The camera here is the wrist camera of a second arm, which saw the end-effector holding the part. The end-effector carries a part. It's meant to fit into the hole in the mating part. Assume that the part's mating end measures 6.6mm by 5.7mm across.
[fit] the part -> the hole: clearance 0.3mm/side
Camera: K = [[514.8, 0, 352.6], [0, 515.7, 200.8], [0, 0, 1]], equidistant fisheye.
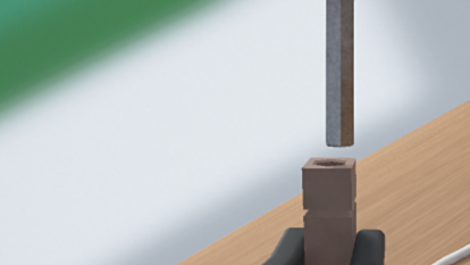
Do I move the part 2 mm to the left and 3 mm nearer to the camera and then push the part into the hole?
No. That move goes the wrong way. Turn the part 10 deg clockwise, as seen from its back end. Shift the part 2 mm to the left and 3 mm further from the camera. Then guide it straight in.

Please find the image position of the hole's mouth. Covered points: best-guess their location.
(330, 162)

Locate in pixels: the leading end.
(339, 145)

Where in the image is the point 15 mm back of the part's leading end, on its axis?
(339, 72)

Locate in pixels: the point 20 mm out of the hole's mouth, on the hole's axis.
(328, 68)

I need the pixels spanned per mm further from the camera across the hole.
0.9

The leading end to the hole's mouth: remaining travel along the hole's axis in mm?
4 mm

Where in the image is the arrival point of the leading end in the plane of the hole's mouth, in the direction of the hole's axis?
(339, 165)
